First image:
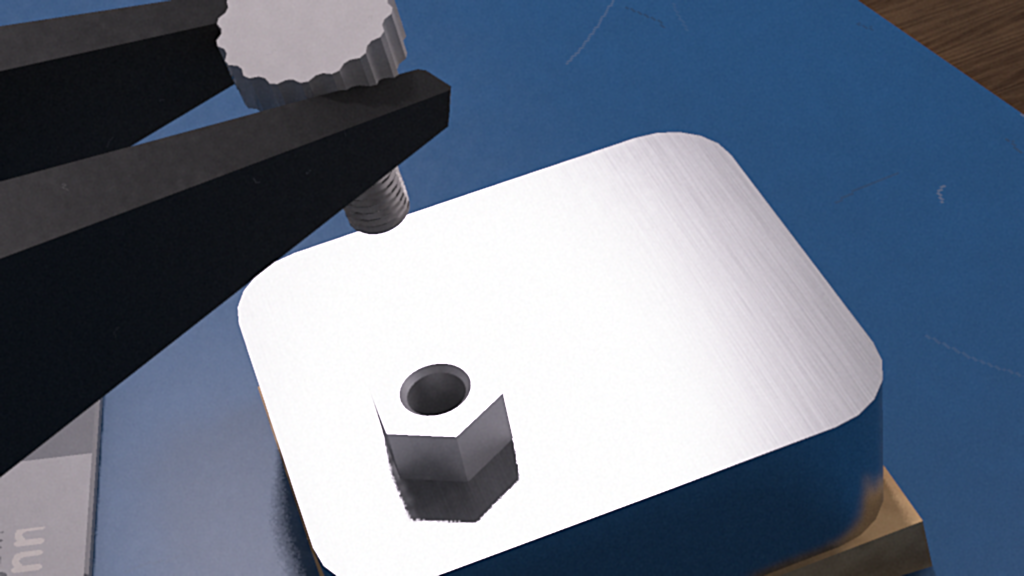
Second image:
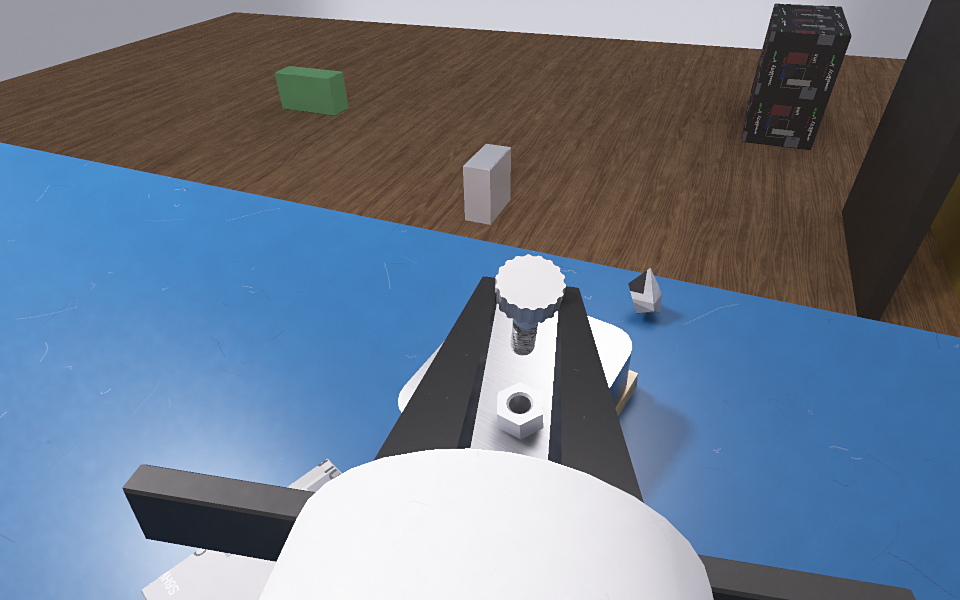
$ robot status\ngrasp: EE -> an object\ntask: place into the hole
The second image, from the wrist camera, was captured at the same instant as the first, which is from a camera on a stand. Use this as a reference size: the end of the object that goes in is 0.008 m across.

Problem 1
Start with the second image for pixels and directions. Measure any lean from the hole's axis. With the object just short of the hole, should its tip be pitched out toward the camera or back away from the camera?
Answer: Out toward the camera
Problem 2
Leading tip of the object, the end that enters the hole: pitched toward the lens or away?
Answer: Away
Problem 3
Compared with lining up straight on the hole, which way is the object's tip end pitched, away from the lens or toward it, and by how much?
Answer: Away from the lens, 10°
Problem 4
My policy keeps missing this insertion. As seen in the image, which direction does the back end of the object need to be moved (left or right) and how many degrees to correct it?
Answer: Left, 6 degrees
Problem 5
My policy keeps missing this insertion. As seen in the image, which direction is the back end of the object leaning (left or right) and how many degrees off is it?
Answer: Right, 6 degrees
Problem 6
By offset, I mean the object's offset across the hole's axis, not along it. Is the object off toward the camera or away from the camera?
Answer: toward the camera
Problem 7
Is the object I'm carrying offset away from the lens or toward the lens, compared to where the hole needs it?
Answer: It's offset toward the lens.
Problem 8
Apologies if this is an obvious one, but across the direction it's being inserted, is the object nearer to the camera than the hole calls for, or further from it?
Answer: nearer
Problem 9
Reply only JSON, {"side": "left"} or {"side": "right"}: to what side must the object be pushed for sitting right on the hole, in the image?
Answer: {"side": "left"}
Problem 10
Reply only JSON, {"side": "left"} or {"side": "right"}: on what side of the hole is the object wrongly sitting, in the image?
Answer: {"side": "right"}
